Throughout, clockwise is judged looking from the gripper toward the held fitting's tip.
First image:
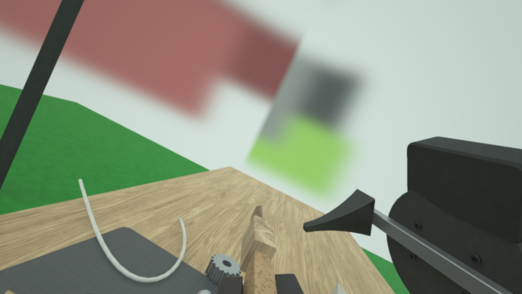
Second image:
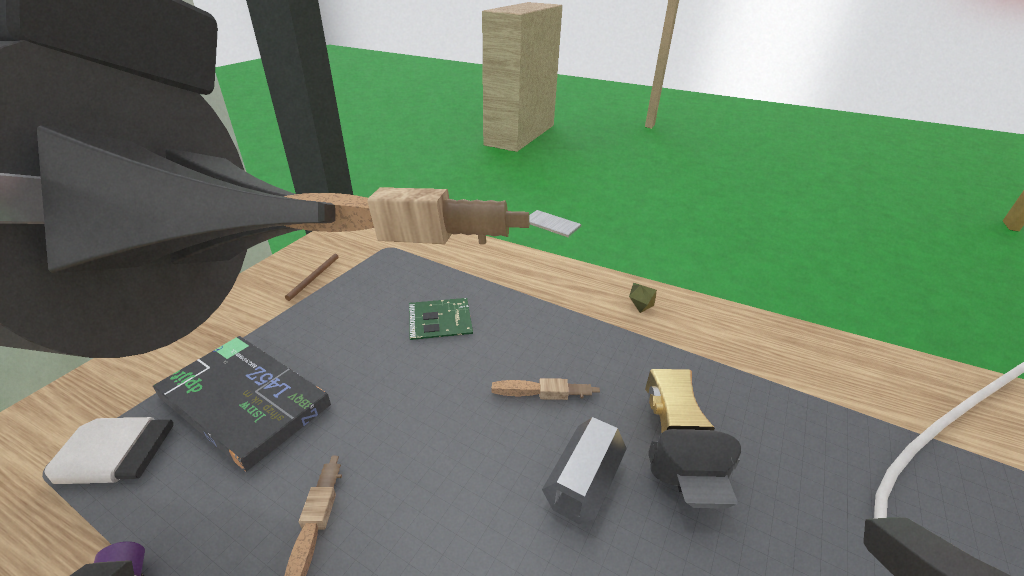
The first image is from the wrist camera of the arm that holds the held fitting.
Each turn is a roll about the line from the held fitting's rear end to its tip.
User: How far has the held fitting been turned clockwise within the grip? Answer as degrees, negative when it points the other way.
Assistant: 28
